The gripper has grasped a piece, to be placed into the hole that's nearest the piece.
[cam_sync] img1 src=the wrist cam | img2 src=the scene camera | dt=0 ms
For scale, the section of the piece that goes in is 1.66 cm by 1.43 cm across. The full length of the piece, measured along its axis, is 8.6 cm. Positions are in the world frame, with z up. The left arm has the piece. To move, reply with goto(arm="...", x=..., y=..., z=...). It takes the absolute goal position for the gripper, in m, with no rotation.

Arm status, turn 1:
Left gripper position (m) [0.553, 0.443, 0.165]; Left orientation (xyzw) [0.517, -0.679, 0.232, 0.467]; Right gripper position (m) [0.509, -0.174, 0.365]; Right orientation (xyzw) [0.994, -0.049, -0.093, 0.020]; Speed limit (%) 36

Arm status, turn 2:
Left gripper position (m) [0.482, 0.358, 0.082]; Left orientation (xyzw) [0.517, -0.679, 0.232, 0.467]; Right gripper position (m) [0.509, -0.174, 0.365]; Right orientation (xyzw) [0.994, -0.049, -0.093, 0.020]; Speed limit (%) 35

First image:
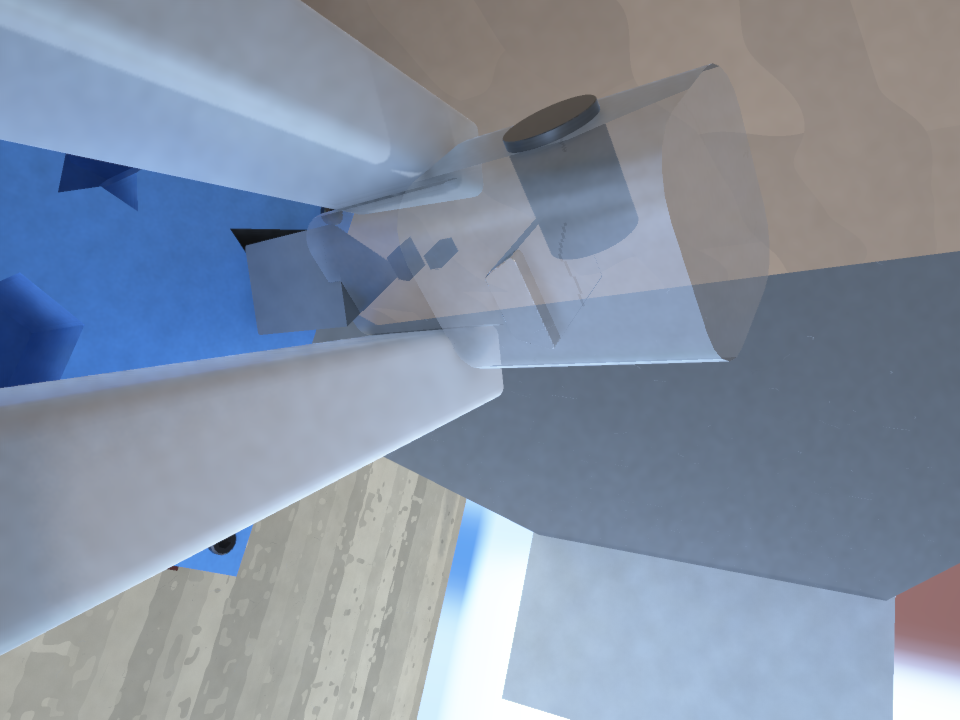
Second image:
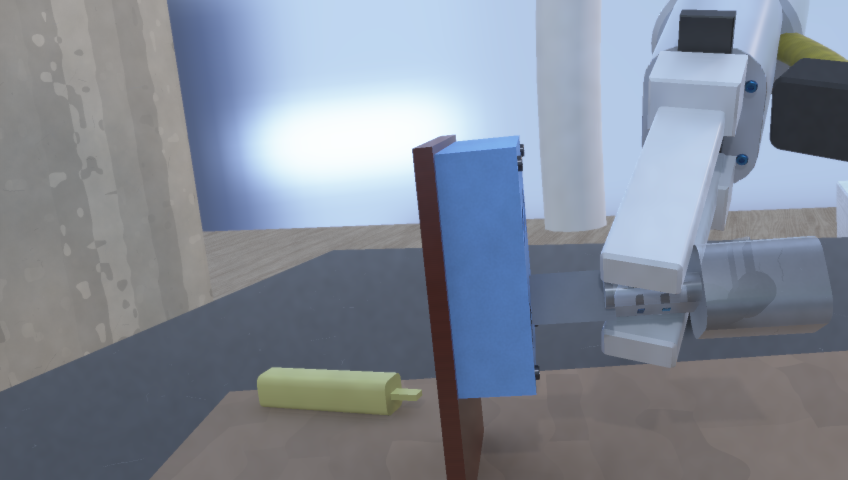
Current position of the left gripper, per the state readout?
[0.482, 0.358, 0.082]
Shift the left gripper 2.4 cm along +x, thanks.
goto(arm="left", x=0.506, y=0.358, z=0.082)
